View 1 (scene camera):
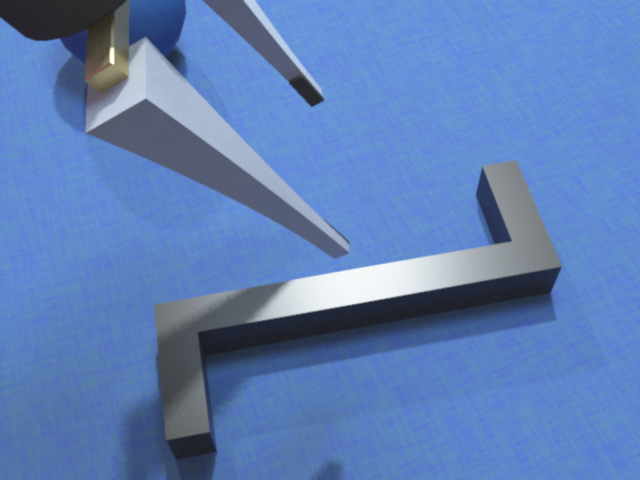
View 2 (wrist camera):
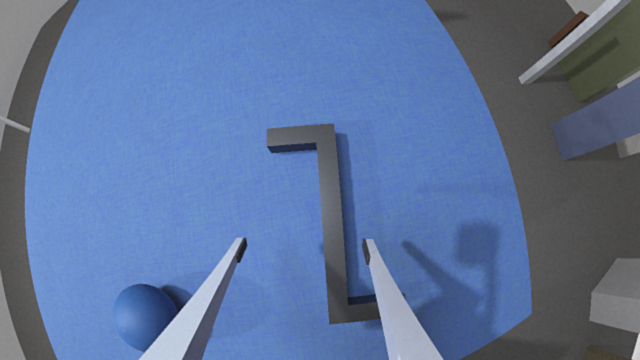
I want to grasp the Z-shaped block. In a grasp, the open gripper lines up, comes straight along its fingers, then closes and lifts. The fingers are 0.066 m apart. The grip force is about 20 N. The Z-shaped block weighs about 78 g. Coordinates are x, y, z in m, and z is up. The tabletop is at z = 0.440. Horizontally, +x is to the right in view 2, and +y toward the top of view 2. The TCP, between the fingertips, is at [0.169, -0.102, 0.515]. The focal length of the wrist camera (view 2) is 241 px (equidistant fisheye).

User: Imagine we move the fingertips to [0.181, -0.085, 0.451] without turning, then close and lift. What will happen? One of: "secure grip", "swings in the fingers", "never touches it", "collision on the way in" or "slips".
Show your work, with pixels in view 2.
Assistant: Open fingertips: [284, 215] and [363, 215]
Their height above the table: 0.011 m
Way in: clear.
The fingers overlap it by 0.014 m from their tips.
Width at the pads: 0.016 m
Once gripped, the pads press on it head-on.
Weight: about 78 g
Center of mass: [331, 224]
The pads can hold that.
Answer: secure grip
